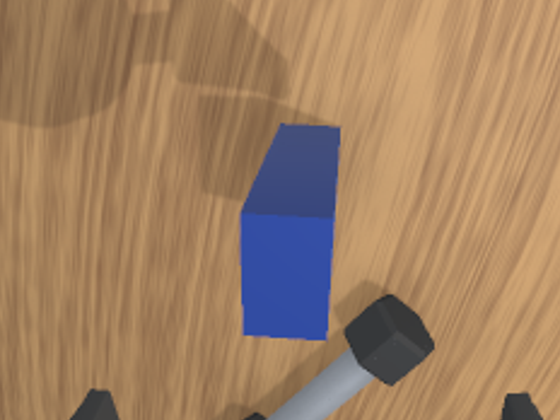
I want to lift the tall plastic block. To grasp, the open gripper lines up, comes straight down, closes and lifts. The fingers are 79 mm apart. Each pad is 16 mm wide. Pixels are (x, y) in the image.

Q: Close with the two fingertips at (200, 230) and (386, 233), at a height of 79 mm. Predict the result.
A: It's held firmly, and lifts cleanly.
